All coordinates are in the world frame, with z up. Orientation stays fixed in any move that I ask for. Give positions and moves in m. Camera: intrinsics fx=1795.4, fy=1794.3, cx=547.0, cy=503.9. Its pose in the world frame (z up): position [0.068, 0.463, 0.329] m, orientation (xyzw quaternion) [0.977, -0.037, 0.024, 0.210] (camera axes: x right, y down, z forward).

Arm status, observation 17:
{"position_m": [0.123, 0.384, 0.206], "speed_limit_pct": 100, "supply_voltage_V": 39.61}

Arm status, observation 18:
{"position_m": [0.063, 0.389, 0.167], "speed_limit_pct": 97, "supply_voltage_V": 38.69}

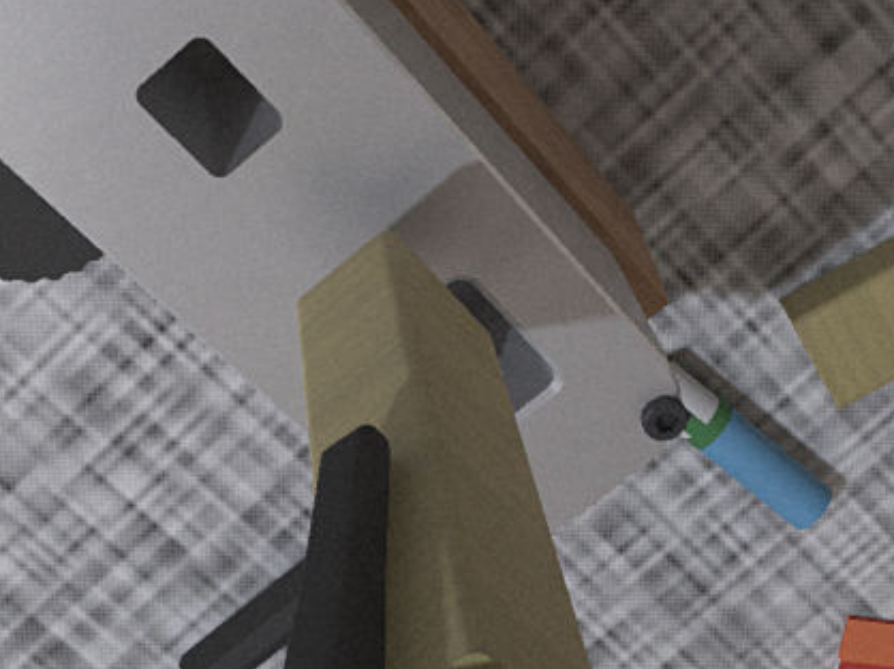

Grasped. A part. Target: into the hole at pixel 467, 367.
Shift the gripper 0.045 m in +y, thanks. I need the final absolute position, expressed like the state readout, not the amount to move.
[0.063, 0.434, 0.167]
